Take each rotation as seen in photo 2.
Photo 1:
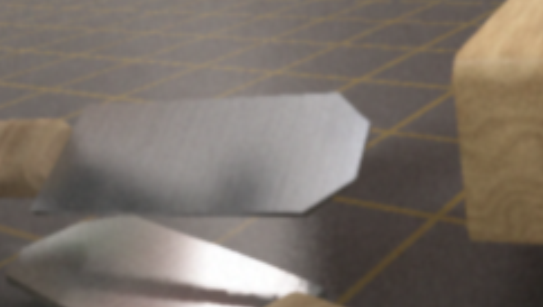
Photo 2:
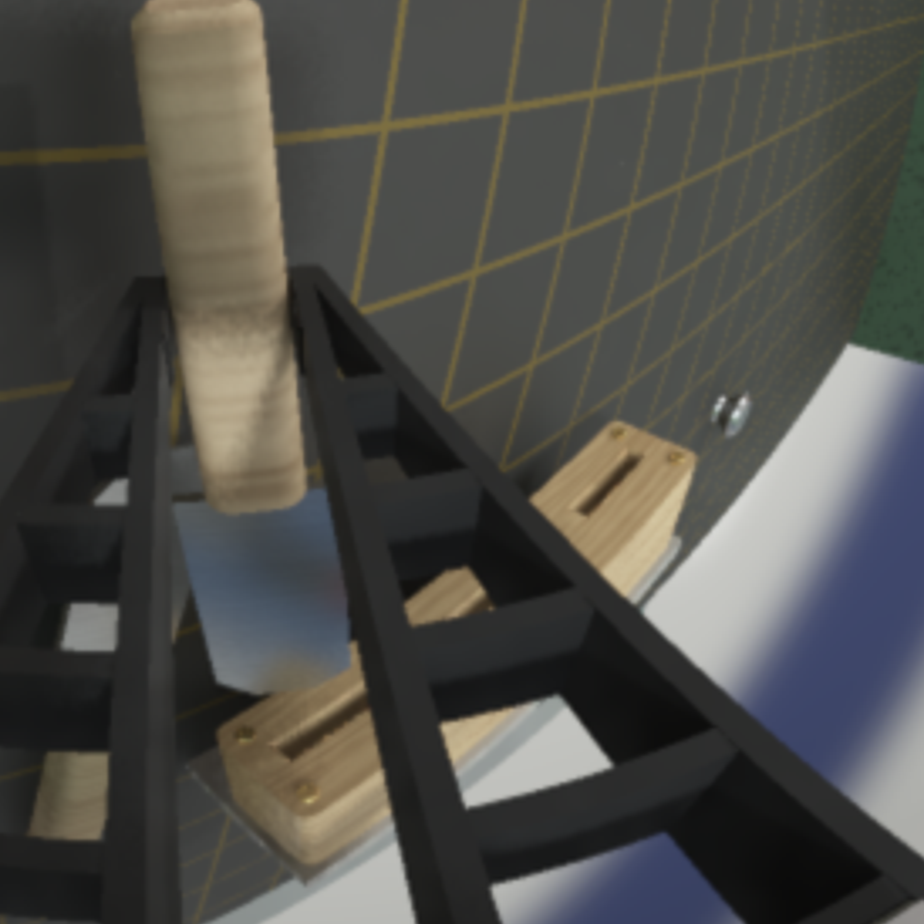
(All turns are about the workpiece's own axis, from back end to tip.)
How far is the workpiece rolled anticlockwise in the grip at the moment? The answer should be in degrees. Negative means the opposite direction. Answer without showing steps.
0
